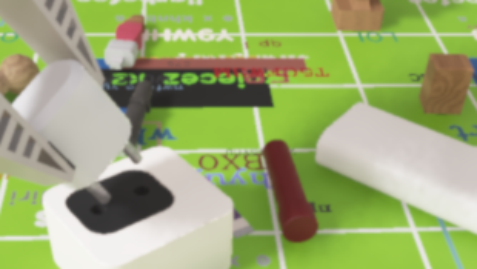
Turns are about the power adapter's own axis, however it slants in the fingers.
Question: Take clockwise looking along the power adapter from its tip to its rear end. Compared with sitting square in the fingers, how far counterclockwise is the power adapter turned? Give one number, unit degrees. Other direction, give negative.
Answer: 31
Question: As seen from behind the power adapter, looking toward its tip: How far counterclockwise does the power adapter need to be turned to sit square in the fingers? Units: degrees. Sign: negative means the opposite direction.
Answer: 31
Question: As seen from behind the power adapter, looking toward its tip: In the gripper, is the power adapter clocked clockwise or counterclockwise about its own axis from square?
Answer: Clockwise
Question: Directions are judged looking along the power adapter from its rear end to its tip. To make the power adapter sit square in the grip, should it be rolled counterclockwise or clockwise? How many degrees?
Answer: Counterclockwise, 31 degrees
